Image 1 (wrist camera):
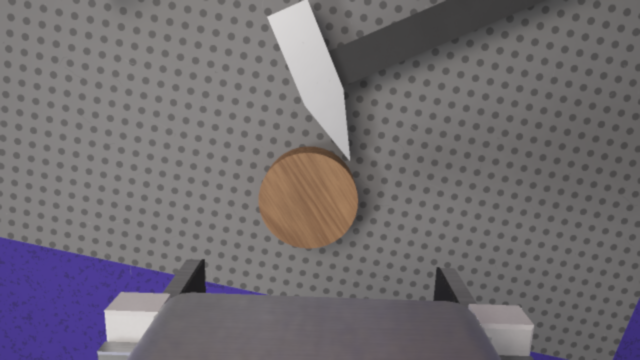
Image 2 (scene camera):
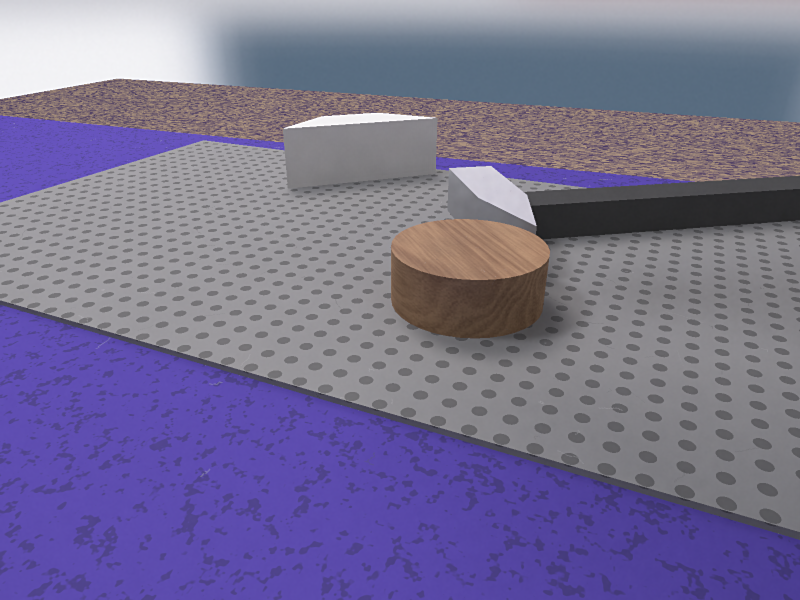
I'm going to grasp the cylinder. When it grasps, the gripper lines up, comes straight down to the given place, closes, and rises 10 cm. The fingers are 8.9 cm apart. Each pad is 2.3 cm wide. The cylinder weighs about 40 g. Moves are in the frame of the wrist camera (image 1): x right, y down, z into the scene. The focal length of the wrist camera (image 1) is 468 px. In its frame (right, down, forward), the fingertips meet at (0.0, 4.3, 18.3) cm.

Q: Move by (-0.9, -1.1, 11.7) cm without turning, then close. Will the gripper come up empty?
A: No

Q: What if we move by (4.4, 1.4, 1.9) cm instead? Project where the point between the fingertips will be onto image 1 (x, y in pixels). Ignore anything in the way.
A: (421, 310)

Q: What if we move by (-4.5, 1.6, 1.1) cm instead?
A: (211, 321)

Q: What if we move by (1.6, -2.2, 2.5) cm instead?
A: (356, 226)

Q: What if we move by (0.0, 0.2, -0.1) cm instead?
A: (318, 294)

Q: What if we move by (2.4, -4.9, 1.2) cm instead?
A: (377, 164)

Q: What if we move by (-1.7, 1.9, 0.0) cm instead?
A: (275, 337)

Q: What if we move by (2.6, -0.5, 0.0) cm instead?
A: (385, 275)

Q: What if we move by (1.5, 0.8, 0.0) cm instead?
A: (357, 310)
